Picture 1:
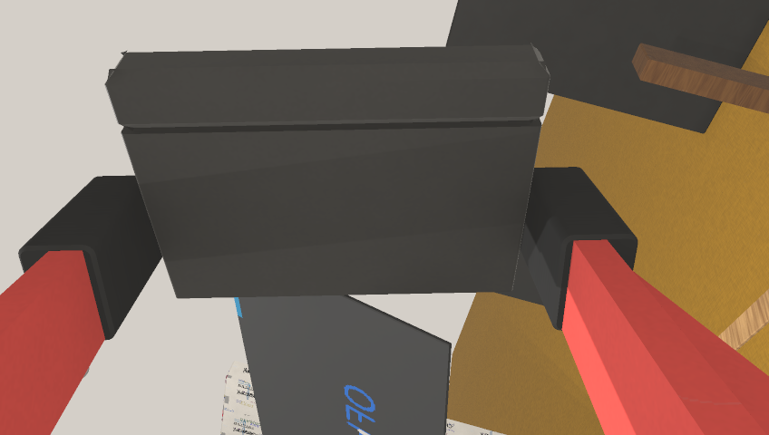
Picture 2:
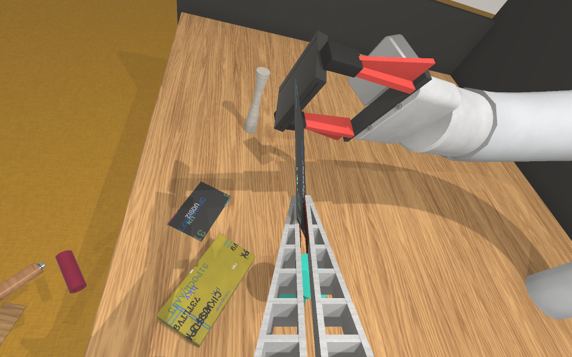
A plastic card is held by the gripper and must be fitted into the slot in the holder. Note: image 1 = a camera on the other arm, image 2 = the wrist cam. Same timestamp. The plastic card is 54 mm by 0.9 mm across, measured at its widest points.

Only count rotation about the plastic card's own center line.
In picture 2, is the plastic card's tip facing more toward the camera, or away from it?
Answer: away

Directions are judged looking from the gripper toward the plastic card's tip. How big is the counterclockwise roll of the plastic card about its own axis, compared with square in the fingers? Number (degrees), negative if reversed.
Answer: 8.6

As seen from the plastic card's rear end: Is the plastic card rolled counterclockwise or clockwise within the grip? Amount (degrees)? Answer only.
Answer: 8.6 degrees counterclockwise
